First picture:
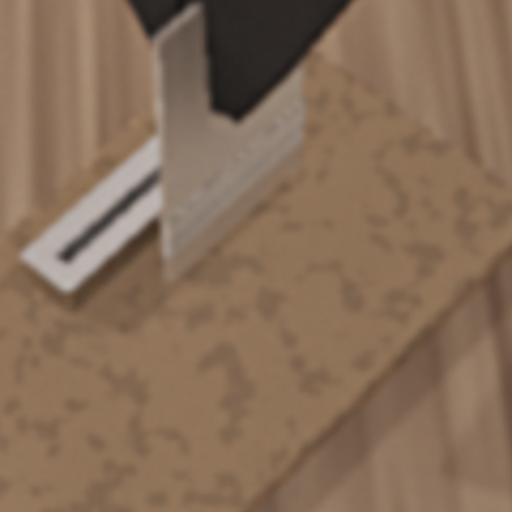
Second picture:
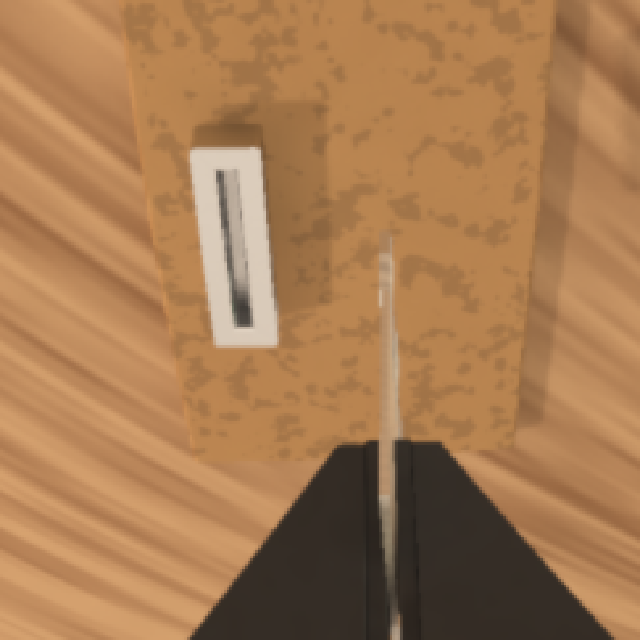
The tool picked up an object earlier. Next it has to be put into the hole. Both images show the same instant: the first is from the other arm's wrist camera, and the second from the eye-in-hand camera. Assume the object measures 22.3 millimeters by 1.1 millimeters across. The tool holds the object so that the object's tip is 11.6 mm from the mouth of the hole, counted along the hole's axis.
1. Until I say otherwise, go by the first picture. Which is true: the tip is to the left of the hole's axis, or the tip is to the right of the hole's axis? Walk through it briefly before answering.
Tip at (235, 219), hole at (130, 197)
Gap along the axis ≈ 11.6 mm
Pushed straight in, it lands at (235, 277)
Its miss has a component of 101.0 px right
Scale that way ≈ 8.62 px/mm
Offset = 101.0 / 8.62 = 11.7 mm
So: right
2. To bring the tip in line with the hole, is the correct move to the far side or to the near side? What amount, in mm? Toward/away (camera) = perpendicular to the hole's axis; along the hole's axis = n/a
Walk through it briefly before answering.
The first picture: tip at (235, 219), hole at (130, 197)
The second picture: tip at (390, 319), hole at (235, 255)
Let g be the gap along the axis, d the offset away from the first picture's camera, and s the offset to the right in the first picture
s ≈ 11.7 mm
In the first picture it looks -3.4 mm out along the axis: 0.58 g + 0.81 d - 0.04 s = -3.4
In the second picture it looks 5.2 mm out along the axis: 0.63 g - 0.45 d - 0.64 s = 5.2
Solving: g = 11.6 mm, d = -11.9 mm
So: far side, 11.9 mm
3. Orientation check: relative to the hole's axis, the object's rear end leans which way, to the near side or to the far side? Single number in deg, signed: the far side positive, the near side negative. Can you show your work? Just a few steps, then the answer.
If it were straight, the object would be seen about 35° from end-on
It's seen about 41° from end-on
Its rear end leans 41 - 35 = 6° to the far side, so its tip points to the near side
So: 6
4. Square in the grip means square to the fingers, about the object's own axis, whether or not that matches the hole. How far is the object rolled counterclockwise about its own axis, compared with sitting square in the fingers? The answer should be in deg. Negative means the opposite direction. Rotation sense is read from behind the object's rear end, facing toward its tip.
0
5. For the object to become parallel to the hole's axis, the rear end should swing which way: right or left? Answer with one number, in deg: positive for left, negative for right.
1
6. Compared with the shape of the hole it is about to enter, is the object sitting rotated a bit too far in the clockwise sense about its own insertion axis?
No
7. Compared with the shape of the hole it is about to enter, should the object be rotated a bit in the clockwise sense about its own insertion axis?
Yes
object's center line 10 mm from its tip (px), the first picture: (234, 156)
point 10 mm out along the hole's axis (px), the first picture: (125, 145)
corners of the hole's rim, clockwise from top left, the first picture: (55, 253), (190, 134), (201, 142), (67, 262)
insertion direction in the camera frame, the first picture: [0.00, 0.48, 0.88]
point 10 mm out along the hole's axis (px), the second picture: (230, 313)
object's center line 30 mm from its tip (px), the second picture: (391, 540)
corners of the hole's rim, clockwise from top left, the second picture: (218, 171), (235, 171), (252, 329), (236, 329)
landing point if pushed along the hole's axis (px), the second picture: (383, 251)
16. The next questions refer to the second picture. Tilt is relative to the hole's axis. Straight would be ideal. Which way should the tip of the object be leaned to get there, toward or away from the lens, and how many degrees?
Toward the lens, 4°
